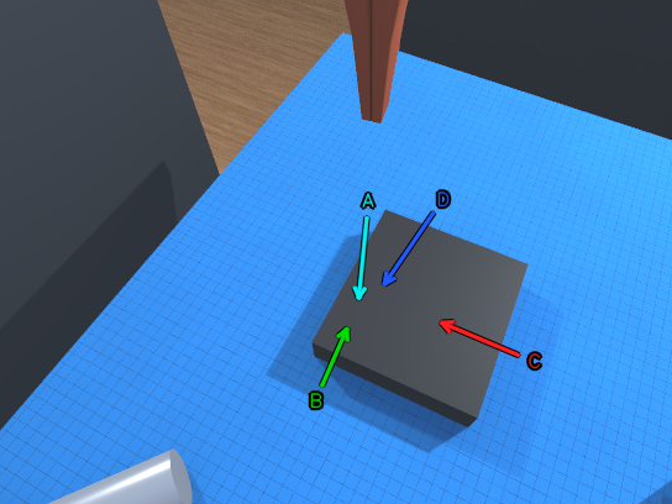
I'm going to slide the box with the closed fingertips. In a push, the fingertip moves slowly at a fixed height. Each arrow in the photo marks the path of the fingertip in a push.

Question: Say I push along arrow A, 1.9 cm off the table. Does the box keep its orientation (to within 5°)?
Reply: No
